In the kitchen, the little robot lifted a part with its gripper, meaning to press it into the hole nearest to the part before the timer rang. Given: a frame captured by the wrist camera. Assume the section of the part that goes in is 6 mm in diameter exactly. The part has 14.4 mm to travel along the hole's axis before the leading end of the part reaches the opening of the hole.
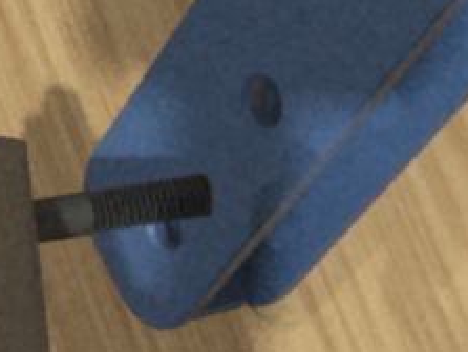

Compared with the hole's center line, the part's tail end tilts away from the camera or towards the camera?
away
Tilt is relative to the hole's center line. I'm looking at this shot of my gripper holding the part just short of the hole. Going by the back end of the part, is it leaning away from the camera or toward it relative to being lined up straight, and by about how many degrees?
Away from the camera, 20°
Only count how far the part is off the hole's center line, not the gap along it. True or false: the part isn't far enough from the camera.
True
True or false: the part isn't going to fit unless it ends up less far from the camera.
False
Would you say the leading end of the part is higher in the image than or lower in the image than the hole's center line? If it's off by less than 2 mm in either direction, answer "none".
lower
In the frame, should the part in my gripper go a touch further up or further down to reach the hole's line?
up
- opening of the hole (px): (261, 103)
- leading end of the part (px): (207, 194)
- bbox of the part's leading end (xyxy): [200, 172, 214, 215]
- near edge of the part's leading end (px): (213, 193)
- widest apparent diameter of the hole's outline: 51 px
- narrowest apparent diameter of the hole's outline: 33 px
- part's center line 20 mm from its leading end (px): (61, 217)
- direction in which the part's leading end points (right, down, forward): [0.96, -0.16, 0.22]
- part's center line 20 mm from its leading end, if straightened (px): (82, 219)
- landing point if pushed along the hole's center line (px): (289, 177)
